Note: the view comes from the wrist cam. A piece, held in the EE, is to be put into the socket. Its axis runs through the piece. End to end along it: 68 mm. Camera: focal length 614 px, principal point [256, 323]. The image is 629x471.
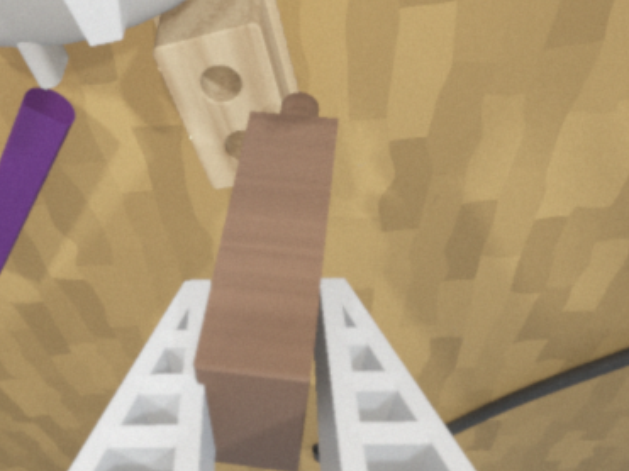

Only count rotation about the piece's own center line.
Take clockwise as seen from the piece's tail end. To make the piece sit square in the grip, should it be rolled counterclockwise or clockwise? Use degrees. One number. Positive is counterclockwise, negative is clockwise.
0
